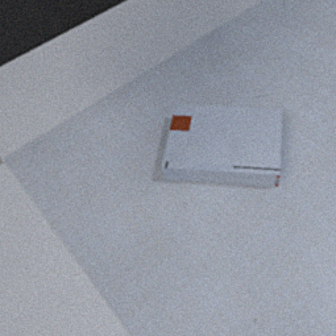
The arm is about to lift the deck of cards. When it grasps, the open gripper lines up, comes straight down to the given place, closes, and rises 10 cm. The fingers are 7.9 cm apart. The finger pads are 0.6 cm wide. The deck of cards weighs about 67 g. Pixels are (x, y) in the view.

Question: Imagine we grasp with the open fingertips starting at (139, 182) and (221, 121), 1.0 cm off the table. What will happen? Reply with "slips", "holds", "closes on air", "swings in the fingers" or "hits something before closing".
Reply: hits something before closing
